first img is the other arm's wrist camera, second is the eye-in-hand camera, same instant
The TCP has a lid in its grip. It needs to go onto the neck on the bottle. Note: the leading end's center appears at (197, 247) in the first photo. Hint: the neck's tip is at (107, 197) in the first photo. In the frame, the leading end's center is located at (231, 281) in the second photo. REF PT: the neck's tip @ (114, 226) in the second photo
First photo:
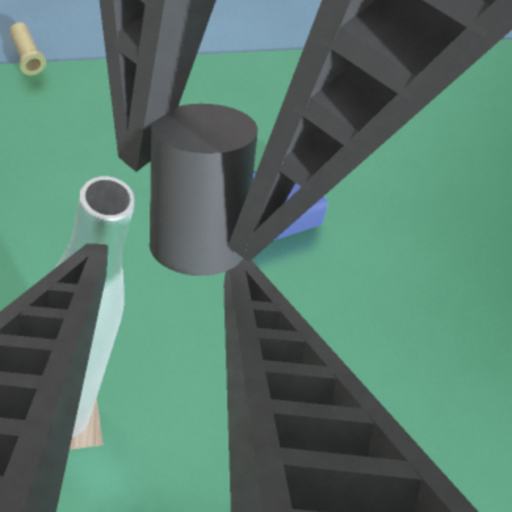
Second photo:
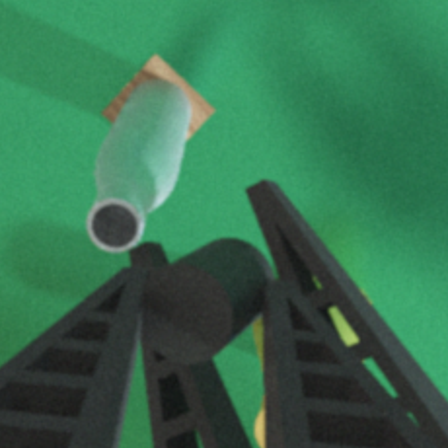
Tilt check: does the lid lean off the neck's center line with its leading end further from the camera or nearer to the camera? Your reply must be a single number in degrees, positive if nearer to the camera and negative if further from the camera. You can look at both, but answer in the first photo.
16
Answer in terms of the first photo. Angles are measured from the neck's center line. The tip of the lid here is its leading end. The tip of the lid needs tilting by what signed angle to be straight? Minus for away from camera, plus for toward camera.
-16°
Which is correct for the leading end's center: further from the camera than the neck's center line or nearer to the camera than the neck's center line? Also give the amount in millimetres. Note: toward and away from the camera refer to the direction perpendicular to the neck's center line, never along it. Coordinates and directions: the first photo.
14.6 mm nearer
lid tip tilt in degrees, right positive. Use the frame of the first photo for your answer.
13
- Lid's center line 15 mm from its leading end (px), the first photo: (201, 171)
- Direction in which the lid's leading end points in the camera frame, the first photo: [0.02, 0.80, 0.59]
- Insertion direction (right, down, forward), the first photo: [-0.14, 0.57, 0.81]
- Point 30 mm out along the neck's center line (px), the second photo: (90, 288)
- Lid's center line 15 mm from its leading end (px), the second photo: (201, 302)
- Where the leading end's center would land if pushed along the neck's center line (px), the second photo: (232, 257)
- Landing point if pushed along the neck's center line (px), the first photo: (182, 284)
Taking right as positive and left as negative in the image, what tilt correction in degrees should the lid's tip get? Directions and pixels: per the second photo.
-20°
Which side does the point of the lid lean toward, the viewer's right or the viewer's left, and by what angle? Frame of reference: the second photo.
The viewer's right, 20°
